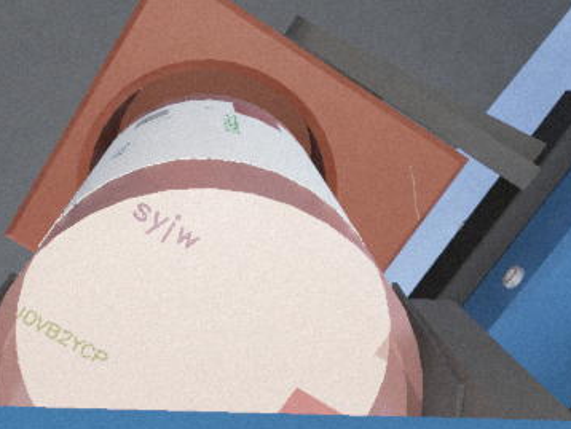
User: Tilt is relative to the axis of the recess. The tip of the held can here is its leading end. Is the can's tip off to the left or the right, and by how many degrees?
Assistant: The left, 2°
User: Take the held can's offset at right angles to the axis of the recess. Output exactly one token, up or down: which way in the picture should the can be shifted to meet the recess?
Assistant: up
